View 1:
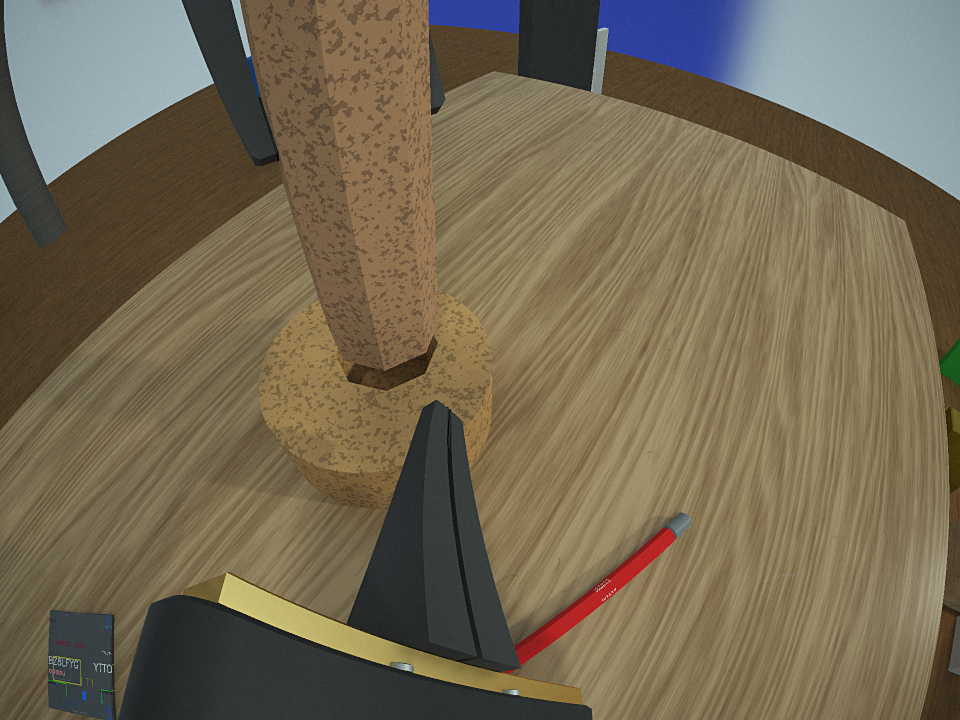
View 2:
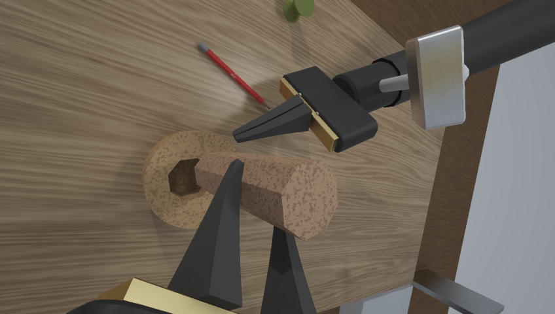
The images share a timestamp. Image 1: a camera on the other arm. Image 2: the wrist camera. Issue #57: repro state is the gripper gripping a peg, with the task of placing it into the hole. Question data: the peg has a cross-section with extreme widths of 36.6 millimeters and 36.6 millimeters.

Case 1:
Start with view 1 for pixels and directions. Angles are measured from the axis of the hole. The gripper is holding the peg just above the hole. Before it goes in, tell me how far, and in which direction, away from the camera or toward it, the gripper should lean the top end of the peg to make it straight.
5 degrees, away from the camera

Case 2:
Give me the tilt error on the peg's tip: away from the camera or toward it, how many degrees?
Away from the camera, 5°

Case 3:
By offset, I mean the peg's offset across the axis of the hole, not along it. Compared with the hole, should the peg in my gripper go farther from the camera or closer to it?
It should go farther from the camera.

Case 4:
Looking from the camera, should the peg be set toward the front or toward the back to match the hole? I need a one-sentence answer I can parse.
It should be set toward the back.

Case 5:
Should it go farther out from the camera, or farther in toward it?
Farther out from the camera, 18.5 mm.

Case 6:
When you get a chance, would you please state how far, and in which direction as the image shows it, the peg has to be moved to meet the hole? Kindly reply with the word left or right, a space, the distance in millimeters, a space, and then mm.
left 1.3 mm
